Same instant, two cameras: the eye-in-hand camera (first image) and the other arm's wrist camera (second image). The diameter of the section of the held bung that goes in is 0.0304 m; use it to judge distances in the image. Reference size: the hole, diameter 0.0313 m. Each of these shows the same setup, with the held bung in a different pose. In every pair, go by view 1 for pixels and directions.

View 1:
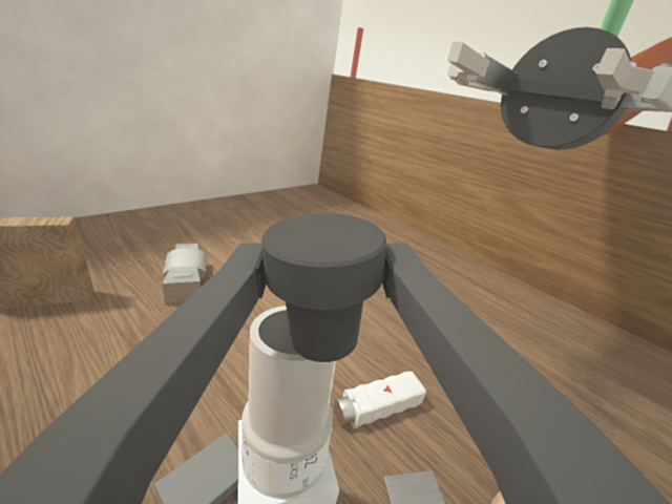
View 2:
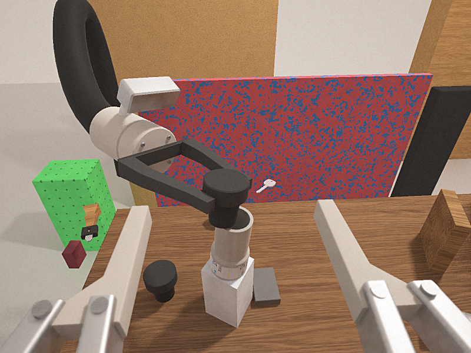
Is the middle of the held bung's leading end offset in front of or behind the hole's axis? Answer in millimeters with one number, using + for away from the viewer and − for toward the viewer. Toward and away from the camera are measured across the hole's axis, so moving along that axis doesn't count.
-5.7
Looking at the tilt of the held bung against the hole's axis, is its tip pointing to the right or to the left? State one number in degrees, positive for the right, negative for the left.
6
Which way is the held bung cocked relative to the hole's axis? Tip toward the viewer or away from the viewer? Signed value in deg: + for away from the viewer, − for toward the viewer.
5

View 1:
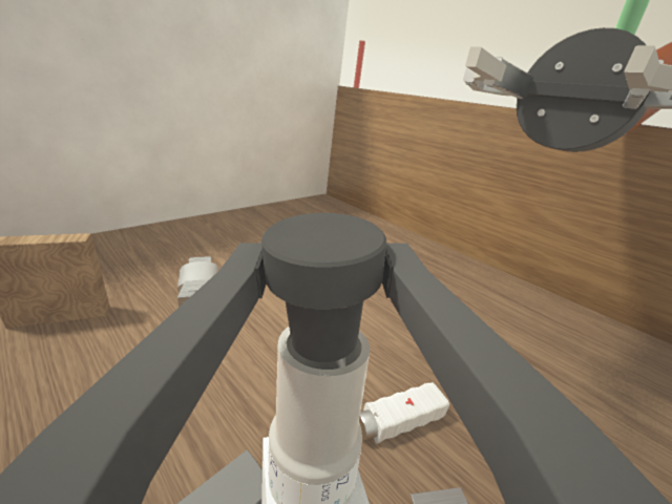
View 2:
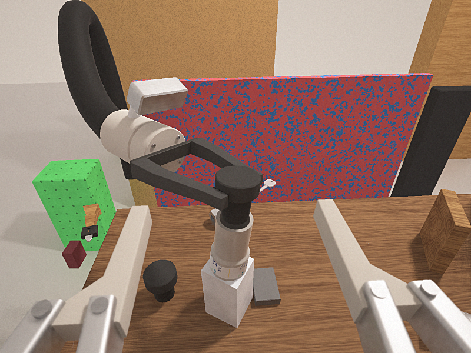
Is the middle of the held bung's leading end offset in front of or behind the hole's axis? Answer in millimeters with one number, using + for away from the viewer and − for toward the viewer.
0.0
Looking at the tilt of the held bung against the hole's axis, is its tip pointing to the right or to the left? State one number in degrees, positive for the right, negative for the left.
4
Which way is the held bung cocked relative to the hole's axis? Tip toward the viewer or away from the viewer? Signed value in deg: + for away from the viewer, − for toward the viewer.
7
